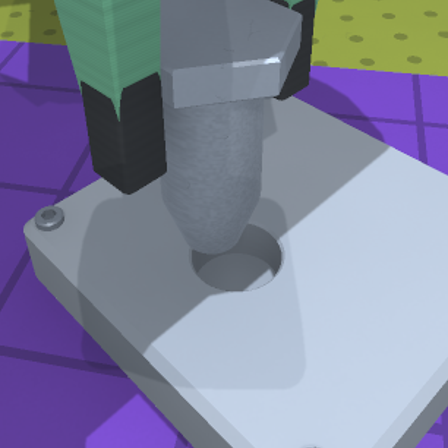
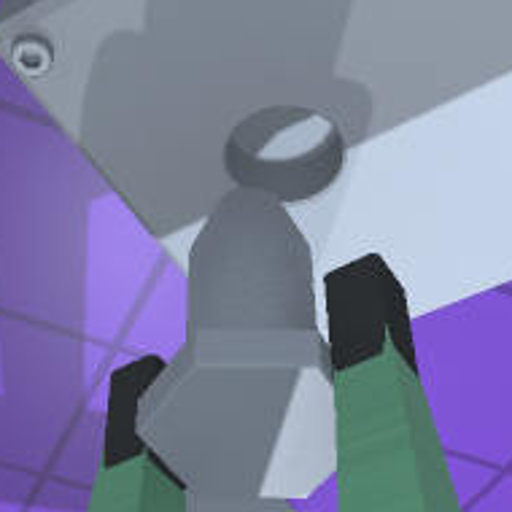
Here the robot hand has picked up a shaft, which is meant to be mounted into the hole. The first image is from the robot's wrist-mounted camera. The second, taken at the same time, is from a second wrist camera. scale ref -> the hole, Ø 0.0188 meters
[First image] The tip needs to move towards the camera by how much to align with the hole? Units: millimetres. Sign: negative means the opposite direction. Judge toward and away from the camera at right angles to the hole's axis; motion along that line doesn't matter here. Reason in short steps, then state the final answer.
The first image: tip at (211, 232), hole at (236, 252)
The second image: tip at (248, 214), hole at (284, 158)
Let g be the gap along the axis, d the offset away from the first image's camera, and s the offset to the right in the first image
s ≈ -4.8 mm
In the first image it looks 3.8 mm out along the axis: 0.67 g + 0.74 d + 0.02 s = 3.8
In the second image it looks 8.3 mm out along the axis: 0.6 g - 0.77 d + 0.22 s = 8.3
Solving: g = 10.3 mm, d = -4.1 mm
Answer: -4.1
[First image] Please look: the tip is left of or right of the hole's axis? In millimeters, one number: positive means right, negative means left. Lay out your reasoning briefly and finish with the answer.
Tip at (211, 232), hole at (236, 252)
Gap along the axis ≈ 10.4 mm
Pushed straight in, it lands at (213, 268)
Its miss has a component of 23.6 px left
Scale that way ≈ 4.89 px/mm
Offset = 23.6 / 4.89 = 4.8 mm
Answer: -4.8
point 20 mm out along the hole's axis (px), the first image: (235, 180)
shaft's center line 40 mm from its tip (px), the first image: (208, 51)
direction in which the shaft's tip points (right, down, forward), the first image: [0.02, 0.83, 0.56]
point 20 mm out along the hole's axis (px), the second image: (286, 241)
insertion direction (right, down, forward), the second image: [0.02, -0.73, 0.68]
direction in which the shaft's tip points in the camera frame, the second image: [0.00, -0.72, 0.69]
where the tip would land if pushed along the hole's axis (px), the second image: (248, 173)
